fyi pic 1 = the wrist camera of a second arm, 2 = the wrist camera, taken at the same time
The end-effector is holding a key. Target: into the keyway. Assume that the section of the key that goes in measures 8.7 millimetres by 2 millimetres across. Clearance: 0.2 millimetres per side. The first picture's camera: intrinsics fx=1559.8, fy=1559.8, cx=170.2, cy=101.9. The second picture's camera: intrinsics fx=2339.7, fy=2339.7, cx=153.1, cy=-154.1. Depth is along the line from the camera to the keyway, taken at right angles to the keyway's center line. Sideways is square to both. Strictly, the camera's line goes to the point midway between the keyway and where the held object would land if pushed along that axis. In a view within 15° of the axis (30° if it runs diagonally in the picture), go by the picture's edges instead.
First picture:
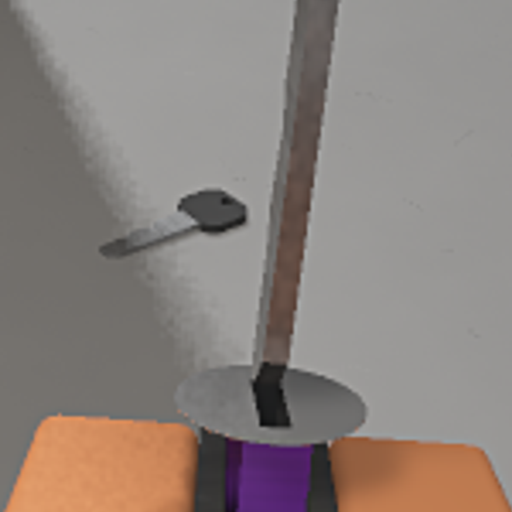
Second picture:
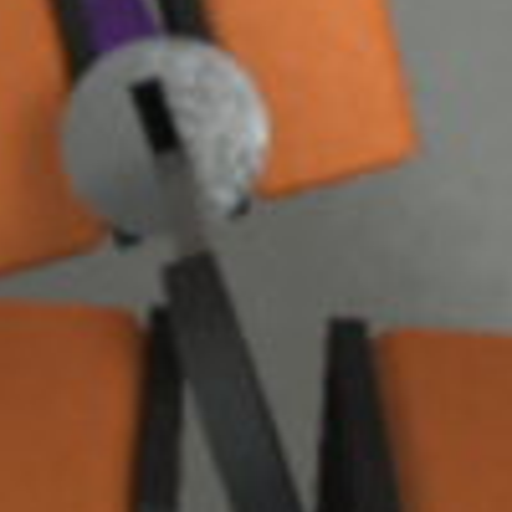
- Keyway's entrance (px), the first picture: [270, 403]
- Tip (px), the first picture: [265, 377]
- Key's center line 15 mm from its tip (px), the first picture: [289, 195]
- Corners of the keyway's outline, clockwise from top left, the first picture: [249, 378], [279, 380], [292, 429], [260, 427]
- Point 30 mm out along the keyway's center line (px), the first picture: [302, 14]
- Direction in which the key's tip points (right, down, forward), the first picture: [-0.11, 0.97, 0.22]
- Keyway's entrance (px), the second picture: [163, 138]
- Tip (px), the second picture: [184, 196]
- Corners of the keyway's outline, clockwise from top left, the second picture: [126, 85], [158, 73], [200, 190], [168, 201]
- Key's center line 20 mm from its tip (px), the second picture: [209, 295]
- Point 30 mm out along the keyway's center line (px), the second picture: [224, 277]
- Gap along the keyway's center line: 0.0 cm
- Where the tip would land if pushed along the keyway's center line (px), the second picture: [183, 195]
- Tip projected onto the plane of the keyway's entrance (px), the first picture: [265, 379]
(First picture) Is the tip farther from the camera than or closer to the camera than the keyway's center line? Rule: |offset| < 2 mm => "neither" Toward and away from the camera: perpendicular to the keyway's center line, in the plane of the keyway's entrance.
Farther
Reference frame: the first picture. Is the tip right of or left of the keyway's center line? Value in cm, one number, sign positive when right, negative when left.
-0.1
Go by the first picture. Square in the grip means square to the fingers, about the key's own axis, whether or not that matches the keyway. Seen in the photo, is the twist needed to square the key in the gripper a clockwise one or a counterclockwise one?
It's a clockwise twist.
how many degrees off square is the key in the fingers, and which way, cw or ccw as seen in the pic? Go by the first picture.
22° ccw
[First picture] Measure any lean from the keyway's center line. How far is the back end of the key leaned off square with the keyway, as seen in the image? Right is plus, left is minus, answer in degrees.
3°
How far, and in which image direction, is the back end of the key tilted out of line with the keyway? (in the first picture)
3° to the right
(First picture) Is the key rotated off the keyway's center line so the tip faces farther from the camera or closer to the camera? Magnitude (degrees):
0°
